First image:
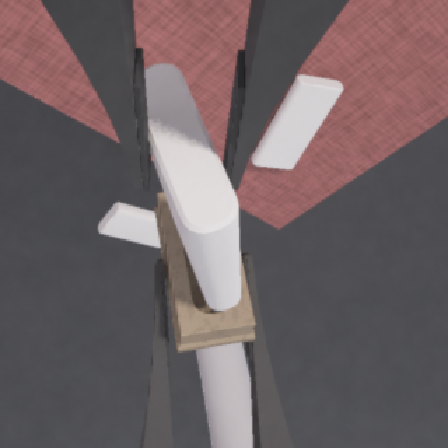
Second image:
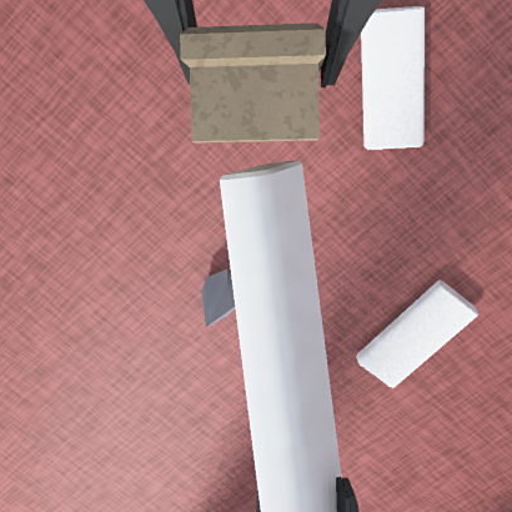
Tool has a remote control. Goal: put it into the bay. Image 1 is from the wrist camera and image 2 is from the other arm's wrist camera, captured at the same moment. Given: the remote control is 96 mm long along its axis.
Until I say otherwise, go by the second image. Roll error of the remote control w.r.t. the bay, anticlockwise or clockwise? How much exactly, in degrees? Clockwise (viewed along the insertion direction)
11.3° anticlockwise

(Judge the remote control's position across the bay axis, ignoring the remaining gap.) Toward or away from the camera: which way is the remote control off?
Toward the camera

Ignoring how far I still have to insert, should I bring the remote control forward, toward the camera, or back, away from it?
I should bring it back.

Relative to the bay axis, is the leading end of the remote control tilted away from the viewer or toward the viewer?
Away

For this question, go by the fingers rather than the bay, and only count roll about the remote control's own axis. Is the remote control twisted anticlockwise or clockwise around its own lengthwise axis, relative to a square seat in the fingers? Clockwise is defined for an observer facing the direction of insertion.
Anticlockwise

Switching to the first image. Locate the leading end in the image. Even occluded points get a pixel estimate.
(206, 255)

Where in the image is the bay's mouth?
(204, 255)

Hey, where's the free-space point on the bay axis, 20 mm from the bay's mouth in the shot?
(206, 236)

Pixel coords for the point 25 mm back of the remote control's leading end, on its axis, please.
(202, 235)

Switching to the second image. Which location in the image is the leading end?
(264, 166)

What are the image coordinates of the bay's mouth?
(264, 134)

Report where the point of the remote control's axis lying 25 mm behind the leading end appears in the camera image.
(276, 265)

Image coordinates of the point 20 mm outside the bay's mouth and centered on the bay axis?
(266, 212)

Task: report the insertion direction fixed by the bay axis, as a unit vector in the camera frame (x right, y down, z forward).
[-0.03, -1.00, -0.05]

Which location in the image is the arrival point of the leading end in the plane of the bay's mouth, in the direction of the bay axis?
(263, 135)

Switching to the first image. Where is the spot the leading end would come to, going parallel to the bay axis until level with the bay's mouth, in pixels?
(205, 261)

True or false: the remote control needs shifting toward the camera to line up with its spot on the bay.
False
